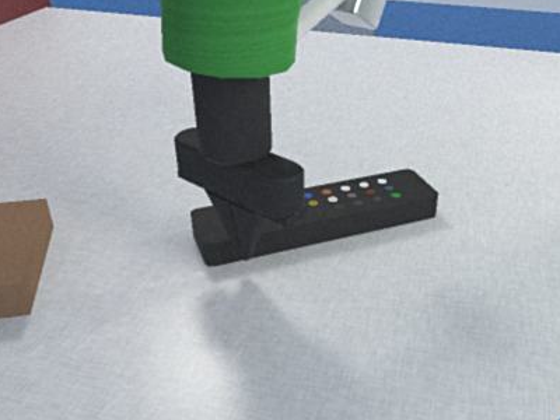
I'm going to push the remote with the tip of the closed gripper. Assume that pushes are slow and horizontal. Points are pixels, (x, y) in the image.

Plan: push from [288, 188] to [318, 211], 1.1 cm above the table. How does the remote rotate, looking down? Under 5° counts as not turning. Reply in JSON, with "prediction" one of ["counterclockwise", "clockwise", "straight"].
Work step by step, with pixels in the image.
In the image, it goes mostly right.
The center of mass is at [318, 213].
The push's line passes through the center of mass.
Pushing right, through the center of mass, slides it with almost no turn.
Answer: {"prediction": "straight"}
